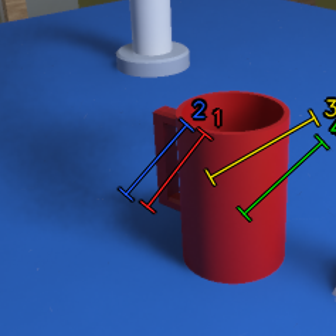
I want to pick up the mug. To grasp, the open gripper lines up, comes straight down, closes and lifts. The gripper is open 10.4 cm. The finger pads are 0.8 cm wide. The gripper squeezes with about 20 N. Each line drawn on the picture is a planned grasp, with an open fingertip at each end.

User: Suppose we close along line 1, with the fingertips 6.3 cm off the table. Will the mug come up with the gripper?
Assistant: Yes.
